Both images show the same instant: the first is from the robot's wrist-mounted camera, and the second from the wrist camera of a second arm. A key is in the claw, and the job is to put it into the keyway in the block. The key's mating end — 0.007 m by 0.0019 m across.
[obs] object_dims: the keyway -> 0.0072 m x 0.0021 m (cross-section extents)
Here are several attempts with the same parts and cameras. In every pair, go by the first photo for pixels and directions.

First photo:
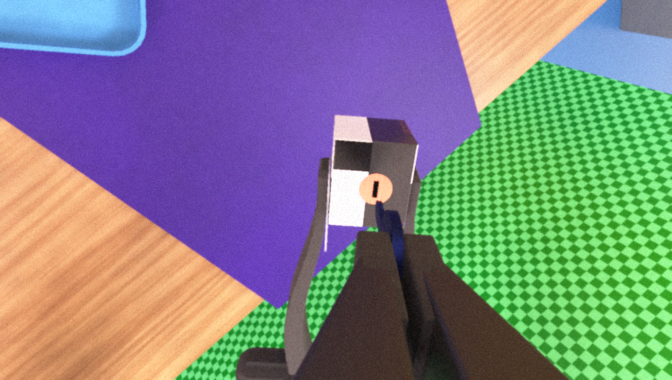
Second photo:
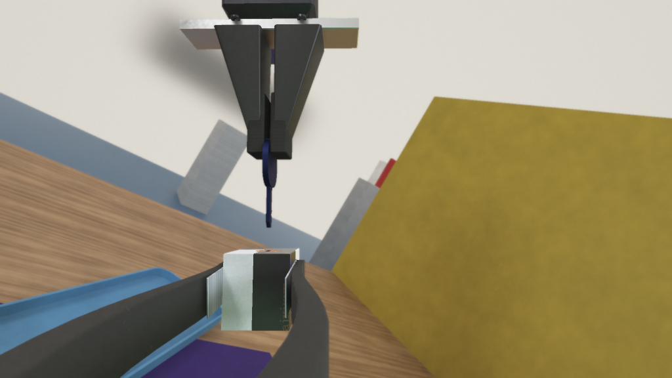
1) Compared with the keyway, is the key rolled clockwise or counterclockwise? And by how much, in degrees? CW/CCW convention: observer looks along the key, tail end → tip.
0°

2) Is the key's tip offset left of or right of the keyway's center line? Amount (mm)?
0 mm

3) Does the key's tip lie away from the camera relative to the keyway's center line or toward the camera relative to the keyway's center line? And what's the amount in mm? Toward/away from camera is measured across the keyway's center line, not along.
0 mm

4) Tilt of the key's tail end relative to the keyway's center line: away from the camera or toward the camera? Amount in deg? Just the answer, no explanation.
0°

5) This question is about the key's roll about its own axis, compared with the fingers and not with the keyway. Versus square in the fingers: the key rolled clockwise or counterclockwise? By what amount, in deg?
0°
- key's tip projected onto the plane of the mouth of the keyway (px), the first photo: [375, 189]

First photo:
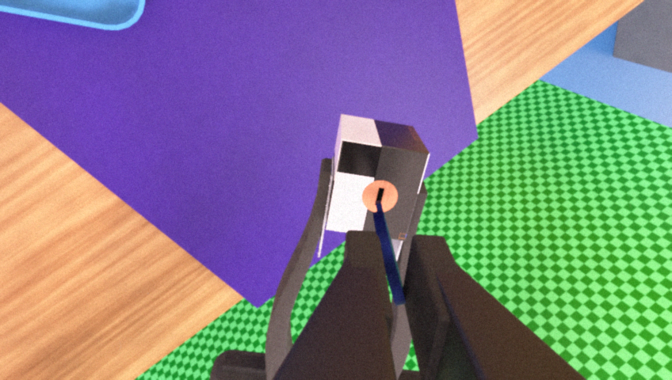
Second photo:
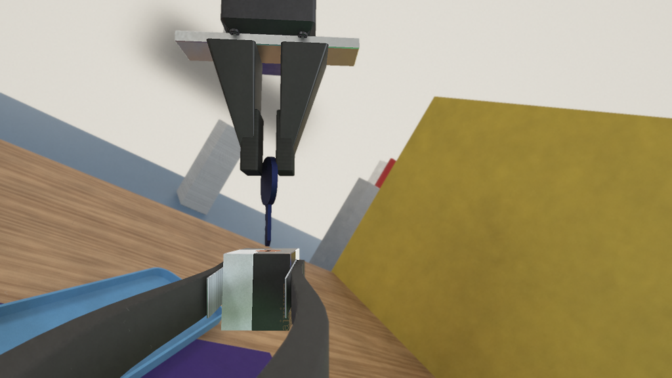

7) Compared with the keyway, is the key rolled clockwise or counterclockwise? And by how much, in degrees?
26° counterclockwise

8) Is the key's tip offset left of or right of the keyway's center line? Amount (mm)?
1 mm left

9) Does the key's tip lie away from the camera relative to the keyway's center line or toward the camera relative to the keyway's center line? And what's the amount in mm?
1 mm away

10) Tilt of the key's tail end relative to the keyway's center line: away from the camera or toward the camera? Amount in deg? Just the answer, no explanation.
0°

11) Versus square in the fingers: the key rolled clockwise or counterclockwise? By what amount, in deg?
20° counterclockwise
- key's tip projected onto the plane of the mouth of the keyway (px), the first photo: [377, 200]
